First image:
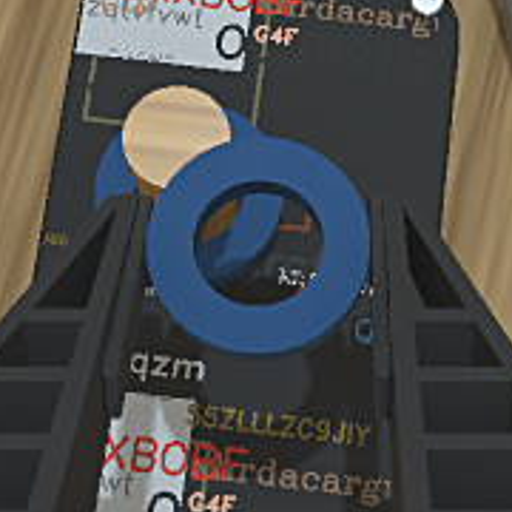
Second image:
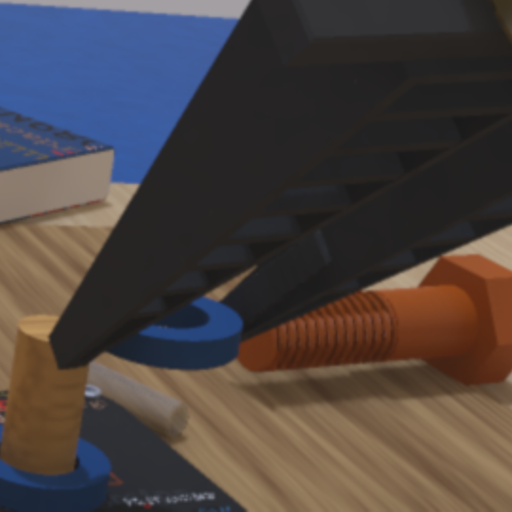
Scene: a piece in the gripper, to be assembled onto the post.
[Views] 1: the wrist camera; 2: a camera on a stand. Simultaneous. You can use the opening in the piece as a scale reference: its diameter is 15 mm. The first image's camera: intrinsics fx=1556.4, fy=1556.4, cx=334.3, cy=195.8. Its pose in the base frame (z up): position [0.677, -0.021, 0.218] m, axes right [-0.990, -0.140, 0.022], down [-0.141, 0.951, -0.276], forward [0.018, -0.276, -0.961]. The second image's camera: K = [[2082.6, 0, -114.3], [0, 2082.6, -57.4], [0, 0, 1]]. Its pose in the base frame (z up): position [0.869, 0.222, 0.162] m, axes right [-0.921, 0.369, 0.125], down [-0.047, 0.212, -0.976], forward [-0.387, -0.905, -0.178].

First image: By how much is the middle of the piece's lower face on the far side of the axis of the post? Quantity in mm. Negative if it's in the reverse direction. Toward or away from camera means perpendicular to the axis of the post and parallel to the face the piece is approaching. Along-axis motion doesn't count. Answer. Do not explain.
-17

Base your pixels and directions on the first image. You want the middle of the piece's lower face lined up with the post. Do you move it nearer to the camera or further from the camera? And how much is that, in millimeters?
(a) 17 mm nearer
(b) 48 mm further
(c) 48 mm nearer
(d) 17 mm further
d

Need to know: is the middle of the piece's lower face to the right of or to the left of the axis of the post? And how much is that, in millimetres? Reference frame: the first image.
right, 7 mm
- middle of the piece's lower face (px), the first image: (260, 254)
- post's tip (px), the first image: (176, 137)
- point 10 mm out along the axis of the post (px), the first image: (169, 110)
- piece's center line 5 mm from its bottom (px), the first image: (258, 243)
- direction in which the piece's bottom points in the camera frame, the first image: [0.00, 0.30, 0.96]
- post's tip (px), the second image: (56, 329)
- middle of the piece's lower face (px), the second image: (161, 341)
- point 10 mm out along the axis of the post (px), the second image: (64, 274)
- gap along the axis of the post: 3 mm
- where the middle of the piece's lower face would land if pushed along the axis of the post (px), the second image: (159, 358)
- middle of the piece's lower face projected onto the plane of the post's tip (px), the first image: (261, 260)

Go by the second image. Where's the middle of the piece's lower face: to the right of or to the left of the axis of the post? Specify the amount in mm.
right, 18 mm

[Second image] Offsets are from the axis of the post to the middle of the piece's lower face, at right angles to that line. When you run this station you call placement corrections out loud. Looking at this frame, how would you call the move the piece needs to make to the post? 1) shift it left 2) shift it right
1
